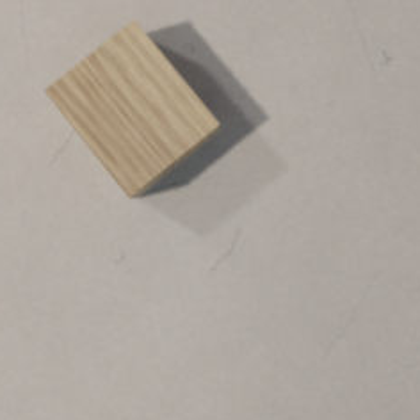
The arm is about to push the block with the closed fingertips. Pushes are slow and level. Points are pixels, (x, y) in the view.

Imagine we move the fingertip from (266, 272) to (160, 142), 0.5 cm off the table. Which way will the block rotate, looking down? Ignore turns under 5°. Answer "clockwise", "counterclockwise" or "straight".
straight
